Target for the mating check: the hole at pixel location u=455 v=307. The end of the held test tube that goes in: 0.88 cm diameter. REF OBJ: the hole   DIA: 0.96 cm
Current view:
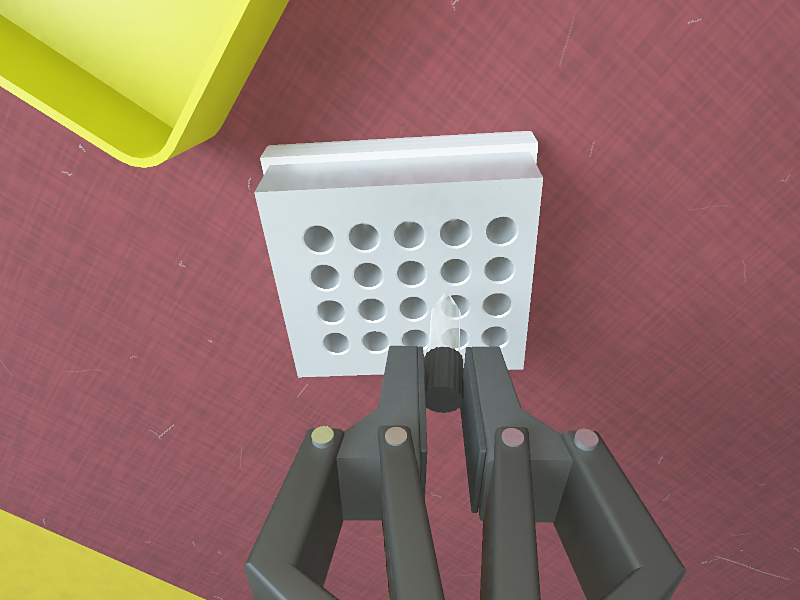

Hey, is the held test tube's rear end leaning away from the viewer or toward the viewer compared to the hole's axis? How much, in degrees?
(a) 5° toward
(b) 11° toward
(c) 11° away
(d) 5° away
d

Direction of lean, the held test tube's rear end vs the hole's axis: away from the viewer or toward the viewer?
Away

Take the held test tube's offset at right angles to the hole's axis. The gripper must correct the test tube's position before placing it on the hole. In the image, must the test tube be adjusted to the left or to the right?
To the right

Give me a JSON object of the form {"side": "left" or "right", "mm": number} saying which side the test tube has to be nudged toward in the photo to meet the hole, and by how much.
{"side": "right", "mm": 2.4}

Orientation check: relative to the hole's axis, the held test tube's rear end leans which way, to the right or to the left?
Left

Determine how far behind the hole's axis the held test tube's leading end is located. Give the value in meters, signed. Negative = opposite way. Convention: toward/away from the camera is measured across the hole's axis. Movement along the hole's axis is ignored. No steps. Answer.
-0.0116

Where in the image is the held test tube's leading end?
[446, 295]

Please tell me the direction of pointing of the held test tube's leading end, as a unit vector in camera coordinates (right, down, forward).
[0.09, -0.66, 0.74]

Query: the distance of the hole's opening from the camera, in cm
18.3 cm

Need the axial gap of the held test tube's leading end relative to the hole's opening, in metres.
0.0089

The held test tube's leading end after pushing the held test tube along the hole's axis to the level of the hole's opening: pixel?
[444, 280]

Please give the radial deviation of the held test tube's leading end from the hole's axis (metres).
0.0119

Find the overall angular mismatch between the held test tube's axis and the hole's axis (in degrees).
8
